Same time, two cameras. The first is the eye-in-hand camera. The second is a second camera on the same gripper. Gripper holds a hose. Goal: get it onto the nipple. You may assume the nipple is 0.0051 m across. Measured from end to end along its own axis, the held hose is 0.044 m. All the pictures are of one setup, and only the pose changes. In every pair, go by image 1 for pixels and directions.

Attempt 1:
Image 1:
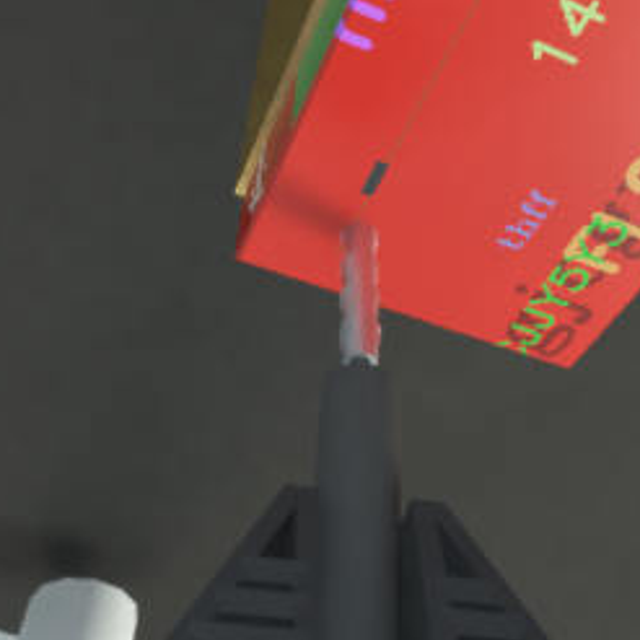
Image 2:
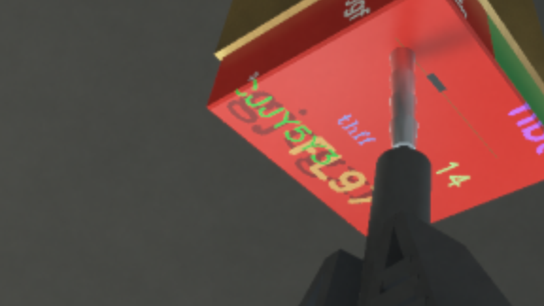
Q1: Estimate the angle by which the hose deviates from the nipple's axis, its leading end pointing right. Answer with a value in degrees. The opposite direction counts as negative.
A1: 2

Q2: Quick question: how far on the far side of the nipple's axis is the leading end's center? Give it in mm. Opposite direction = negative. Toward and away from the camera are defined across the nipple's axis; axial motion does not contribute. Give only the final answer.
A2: 0.0
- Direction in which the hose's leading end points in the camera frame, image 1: [0.03, -0.76, 0.65]

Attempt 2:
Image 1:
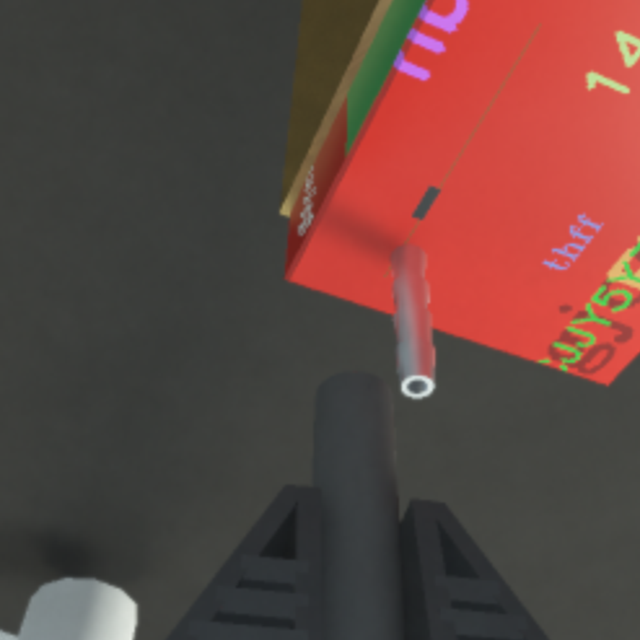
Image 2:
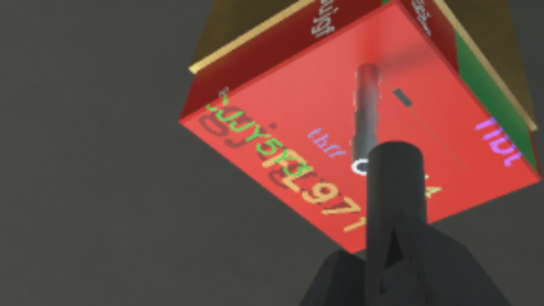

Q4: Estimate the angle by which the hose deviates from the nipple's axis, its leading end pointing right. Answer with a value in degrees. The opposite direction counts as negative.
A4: -1

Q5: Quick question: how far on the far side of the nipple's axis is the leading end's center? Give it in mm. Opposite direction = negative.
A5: -1.9
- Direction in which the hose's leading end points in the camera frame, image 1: [-0.01, -0.67, 0.74]

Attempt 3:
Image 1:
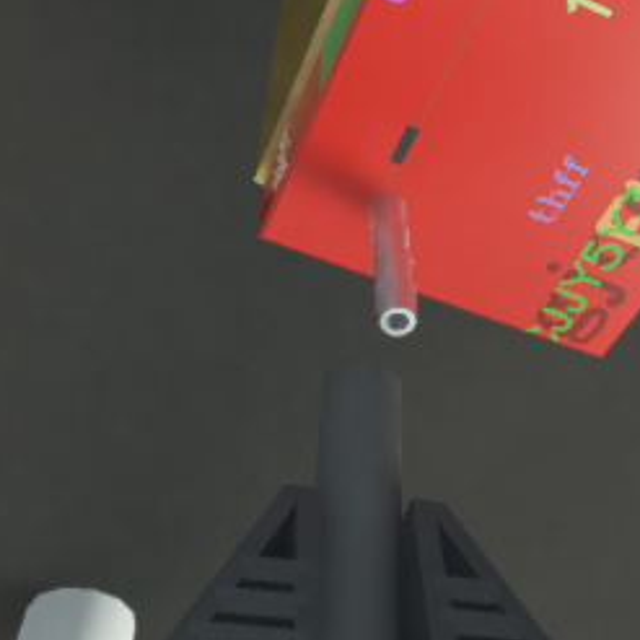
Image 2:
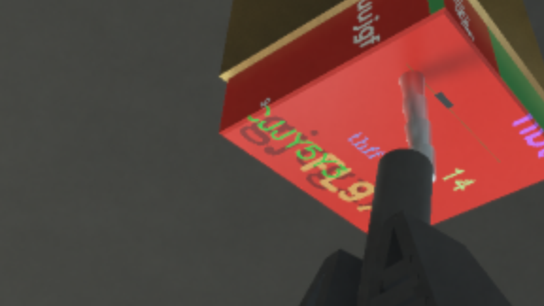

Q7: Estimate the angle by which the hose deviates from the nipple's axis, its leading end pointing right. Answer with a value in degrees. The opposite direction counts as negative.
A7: 4

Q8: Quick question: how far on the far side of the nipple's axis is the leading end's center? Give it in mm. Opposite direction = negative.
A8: 6.5
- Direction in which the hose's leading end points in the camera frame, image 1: [0.04, -0.77, 0.63]

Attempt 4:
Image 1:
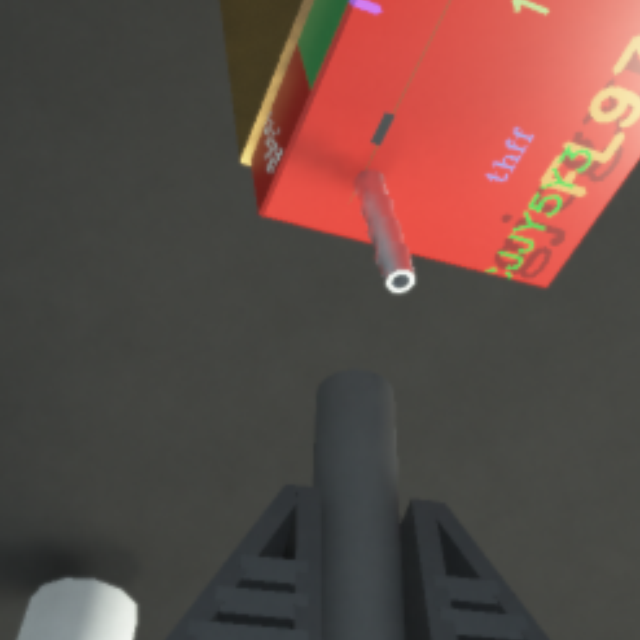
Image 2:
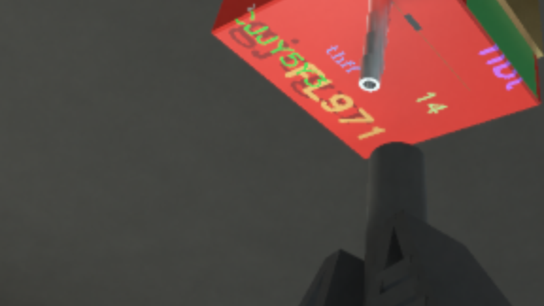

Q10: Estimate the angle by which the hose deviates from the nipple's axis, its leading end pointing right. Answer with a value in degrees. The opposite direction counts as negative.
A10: 9

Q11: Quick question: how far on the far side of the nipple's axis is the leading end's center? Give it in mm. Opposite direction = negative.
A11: -4.1
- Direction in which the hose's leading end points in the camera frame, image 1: [0.00, -0.69, 0.73]

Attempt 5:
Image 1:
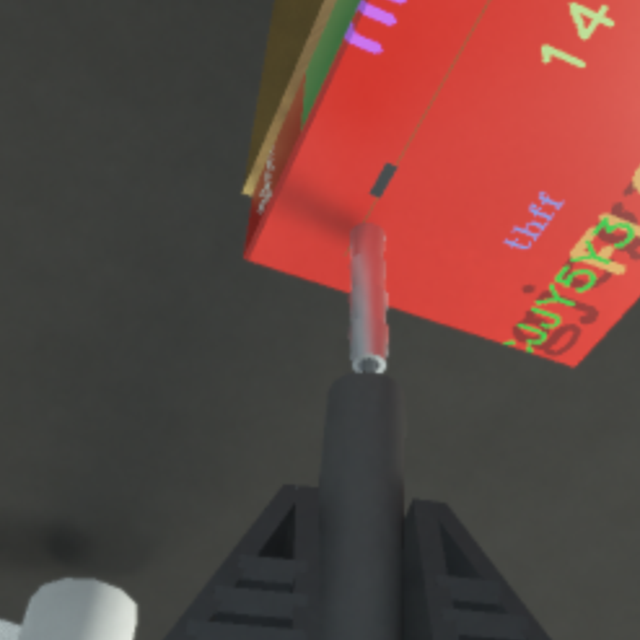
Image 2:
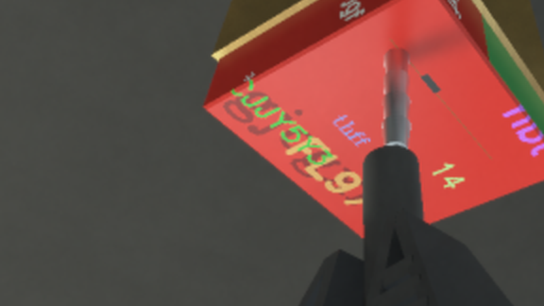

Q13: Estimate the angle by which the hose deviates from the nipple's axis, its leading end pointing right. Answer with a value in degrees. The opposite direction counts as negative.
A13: 3

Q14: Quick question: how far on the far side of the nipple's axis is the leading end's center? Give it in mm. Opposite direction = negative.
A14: 1.2
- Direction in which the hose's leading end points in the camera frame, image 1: [0.05, -0.68, 0.74]
